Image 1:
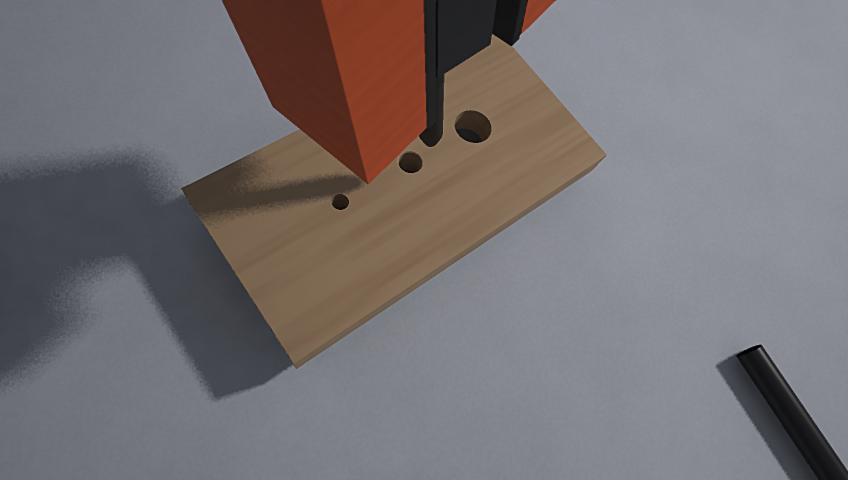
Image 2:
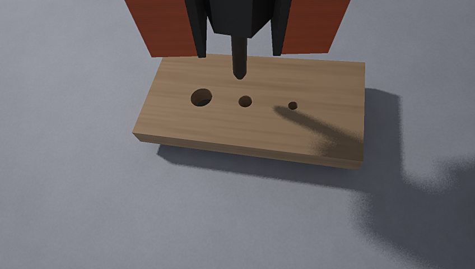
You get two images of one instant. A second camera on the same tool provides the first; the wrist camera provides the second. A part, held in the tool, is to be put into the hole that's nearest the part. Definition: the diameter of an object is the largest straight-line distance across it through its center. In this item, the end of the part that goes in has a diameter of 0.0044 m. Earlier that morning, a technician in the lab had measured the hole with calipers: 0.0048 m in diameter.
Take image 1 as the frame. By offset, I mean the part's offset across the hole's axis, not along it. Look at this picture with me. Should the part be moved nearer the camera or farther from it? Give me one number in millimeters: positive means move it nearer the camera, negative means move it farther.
-0.7 mm
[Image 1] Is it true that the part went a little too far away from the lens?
No
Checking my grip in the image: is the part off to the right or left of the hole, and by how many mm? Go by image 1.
Right, 2.6 mm
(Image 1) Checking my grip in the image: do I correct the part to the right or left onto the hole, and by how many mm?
Left, 2.6 mm
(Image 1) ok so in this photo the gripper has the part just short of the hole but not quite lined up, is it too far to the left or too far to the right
too far to the right
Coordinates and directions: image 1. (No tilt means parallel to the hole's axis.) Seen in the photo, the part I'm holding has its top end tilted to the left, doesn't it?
Yes
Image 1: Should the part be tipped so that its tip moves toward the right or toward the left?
Its tip should move toward the left.
